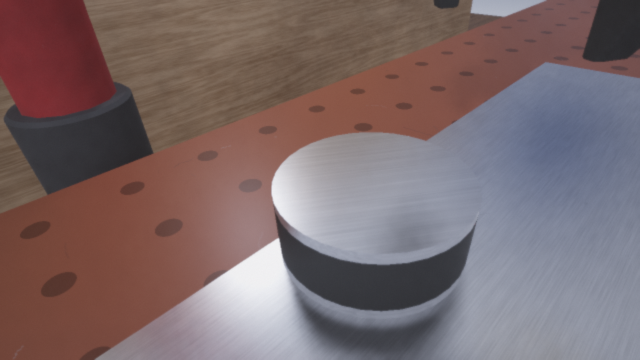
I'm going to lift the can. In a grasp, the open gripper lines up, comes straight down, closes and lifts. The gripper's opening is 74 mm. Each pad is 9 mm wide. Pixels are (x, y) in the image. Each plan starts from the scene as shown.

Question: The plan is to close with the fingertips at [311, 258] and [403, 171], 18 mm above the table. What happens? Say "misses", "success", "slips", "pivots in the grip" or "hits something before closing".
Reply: hits something before closing

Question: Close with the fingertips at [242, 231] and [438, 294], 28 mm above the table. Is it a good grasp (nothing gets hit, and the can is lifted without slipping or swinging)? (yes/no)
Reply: no
